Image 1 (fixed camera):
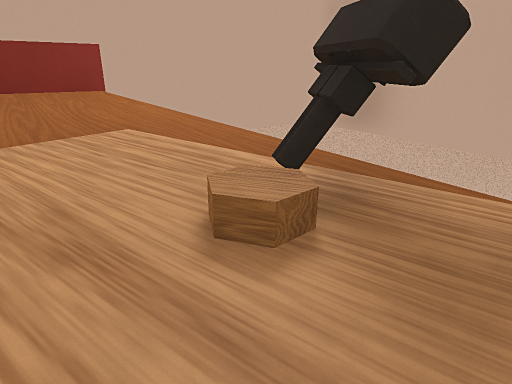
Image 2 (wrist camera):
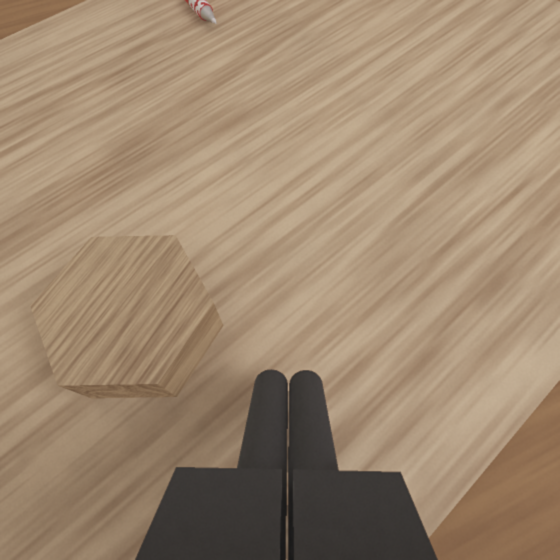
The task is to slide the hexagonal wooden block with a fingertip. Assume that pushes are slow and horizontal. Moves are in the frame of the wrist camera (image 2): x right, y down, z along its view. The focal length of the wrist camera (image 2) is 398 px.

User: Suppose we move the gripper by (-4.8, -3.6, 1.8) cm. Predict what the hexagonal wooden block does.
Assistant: It slides, and turns counterclockwise by about 30° (seen from above).
